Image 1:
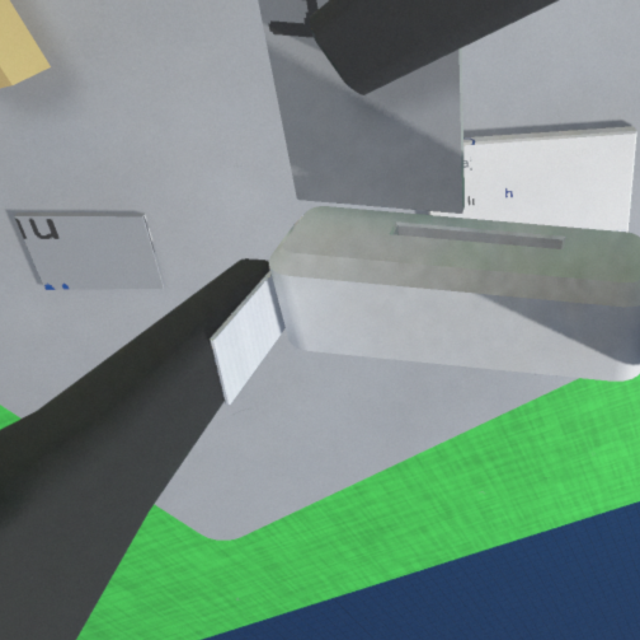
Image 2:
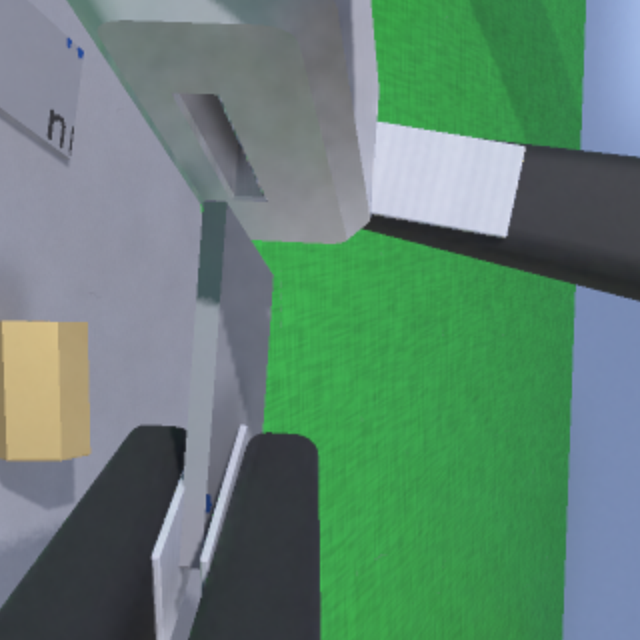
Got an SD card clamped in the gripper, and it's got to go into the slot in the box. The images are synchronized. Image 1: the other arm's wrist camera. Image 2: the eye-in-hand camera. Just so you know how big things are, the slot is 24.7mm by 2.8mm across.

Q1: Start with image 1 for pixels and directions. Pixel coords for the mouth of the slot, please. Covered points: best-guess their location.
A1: (477, 235)
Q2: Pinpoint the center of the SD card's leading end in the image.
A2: (381, 204)
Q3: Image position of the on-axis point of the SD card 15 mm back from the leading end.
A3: (370, 102)
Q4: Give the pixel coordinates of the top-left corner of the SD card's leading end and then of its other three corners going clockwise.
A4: (302, 193), (465, 207), (462, 214), (297, 200)
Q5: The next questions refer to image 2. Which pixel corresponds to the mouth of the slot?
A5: (226, 154)
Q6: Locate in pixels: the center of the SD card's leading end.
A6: (242, 240)
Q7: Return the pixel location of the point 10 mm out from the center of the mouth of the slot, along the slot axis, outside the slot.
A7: (217, 272)
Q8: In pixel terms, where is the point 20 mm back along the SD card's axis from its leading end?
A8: (228, 444)
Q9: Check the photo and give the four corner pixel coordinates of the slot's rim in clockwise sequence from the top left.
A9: (177, 95), (215, 96), (263, 200), (234, 199)
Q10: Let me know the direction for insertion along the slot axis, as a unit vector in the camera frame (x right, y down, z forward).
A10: [0.07, -1.00, 0.01]
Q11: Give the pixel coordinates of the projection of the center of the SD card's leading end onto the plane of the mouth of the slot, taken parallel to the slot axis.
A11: (244, 205)
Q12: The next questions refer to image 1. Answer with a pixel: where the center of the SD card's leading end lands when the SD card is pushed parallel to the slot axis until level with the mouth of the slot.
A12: (384, 224)
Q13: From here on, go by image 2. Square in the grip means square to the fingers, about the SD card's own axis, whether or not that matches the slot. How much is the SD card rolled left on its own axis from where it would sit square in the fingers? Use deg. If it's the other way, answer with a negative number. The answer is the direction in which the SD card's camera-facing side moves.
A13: +5.0
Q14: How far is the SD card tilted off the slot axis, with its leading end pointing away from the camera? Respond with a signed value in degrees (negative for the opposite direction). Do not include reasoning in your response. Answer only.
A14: +1.2
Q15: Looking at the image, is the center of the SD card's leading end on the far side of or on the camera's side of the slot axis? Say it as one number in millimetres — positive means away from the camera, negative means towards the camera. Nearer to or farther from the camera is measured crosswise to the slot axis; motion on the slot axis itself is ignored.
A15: +14
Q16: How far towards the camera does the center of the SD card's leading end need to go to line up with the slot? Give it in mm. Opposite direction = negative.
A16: +14
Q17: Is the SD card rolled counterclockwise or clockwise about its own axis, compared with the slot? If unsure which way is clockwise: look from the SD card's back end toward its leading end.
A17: counterclockwise
